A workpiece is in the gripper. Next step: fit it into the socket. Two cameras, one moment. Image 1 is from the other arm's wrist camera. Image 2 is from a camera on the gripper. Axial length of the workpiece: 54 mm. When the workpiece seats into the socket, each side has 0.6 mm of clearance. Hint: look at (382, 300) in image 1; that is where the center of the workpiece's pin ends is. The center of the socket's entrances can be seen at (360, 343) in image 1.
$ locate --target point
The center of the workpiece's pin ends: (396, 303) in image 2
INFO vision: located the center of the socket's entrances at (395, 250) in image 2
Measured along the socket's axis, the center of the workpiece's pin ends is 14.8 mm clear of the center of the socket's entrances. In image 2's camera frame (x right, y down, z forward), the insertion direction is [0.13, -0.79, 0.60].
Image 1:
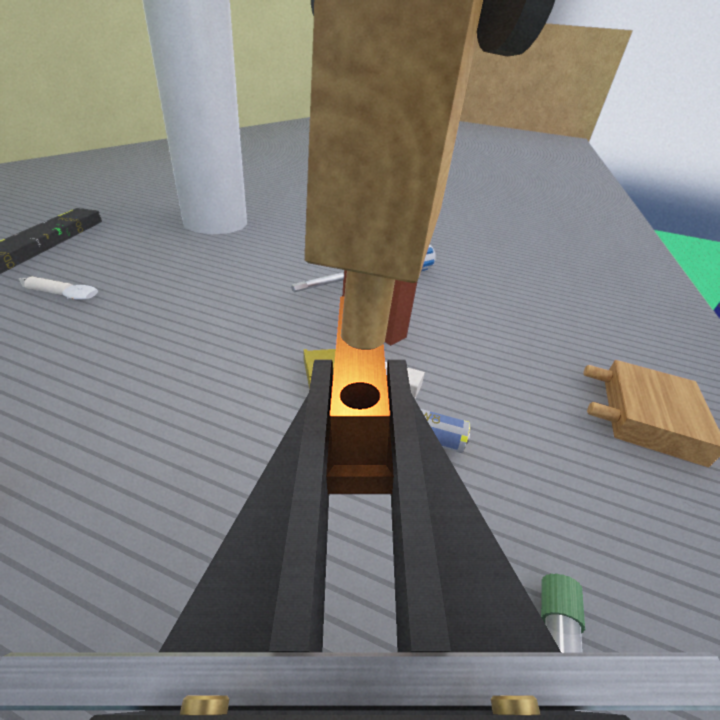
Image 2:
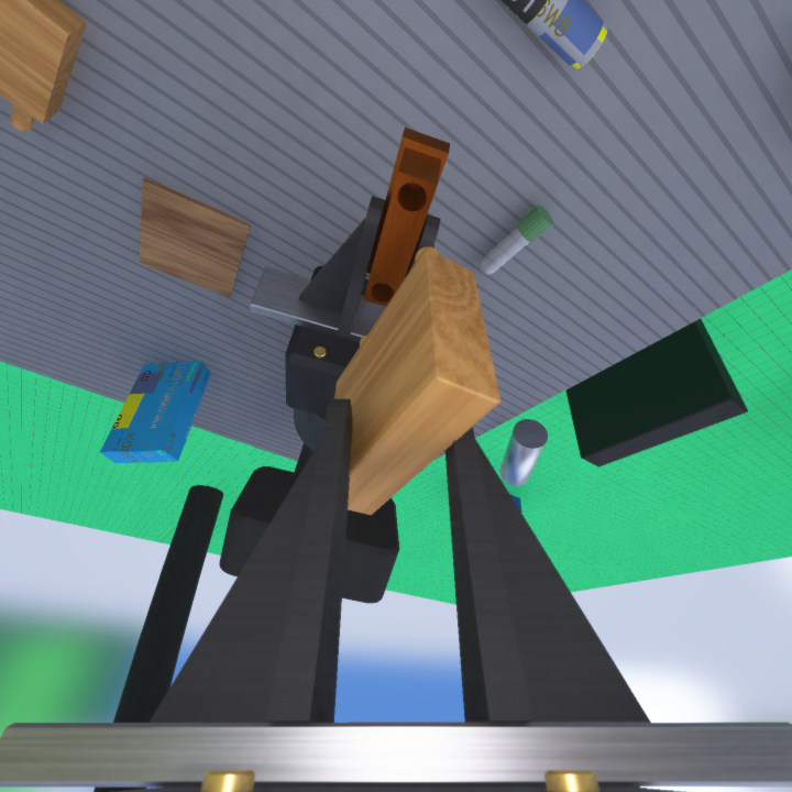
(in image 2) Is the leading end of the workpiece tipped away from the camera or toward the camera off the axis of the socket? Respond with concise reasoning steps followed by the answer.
Leading end at (396, 303)
50 mm back along its center line: (397, 444)
If it were straight, that would be at (366, 451)
The difference has a component of 10.2 px toward the camera
At about 2.25 px/mm, that's 10.2 / 2.25 = 4.5 mm
Its rear end leans asin(4.5 / 50) = 5° that way, so its leading end points away from the camera
=> Away
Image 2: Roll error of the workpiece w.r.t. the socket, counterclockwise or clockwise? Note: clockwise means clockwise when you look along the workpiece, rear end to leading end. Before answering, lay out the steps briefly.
Across its leading end, its midline runs from (386, 298) to (406, 307)
Matched to the socket, that would run from (385, 300) to (407, 305)
So it's rolled about 14° clockwise
=> Clockwise
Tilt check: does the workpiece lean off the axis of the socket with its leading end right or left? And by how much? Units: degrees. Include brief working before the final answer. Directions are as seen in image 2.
Leading end at (396, 303)
50 mm back along its center line: (397, 444)
If it were straight, that would be at (366, 451)
The difference has a component of 27.3 px right
At about 4.52 px/mm, that's 27.3 / 4.52 = 6.0 mm
Its rear end leans asin(6.0 / 50) = 7° that way, so its leading end points left
=> 7° left
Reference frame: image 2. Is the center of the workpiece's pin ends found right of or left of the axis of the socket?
Right
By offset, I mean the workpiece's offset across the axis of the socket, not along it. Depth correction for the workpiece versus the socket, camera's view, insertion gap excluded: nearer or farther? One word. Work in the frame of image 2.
nearer
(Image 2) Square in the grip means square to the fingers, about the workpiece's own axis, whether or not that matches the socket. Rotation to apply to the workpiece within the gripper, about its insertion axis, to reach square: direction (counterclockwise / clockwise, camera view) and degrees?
counterclockwise, 29°
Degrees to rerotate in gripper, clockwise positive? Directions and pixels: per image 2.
-29°
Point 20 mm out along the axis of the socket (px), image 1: (360, 260)
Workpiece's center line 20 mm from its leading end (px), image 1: (399, 187)
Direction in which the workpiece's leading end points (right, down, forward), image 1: [-0.11, 0.85, 0.52]
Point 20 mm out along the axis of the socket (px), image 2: (385, 293)
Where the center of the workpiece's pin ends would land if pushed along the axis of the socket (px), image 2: (403, 271)
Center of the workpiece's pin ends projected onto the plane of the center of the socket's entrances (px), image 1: (380, 361)
